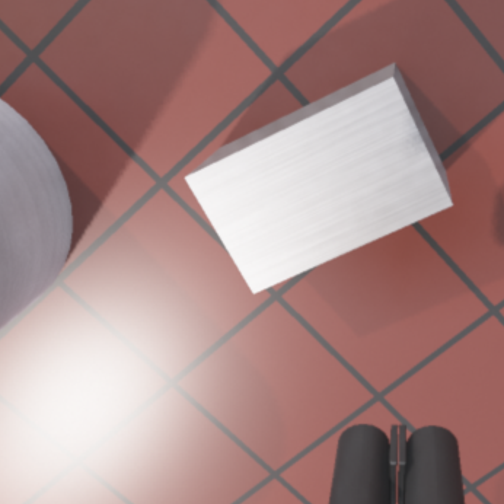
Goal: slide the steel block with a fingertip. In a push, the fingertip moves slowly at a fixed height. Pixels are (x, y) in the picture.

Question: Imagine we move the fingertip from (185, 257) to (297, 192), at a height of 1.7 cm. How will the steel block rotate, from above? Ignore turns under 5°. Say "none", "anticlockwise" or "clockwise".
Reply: none

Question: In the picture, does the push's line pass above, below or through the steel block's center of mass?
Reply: Through it

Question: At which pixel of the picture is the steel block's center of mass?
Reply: (326, 174)

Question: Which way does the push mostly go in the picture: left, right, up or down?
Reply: right
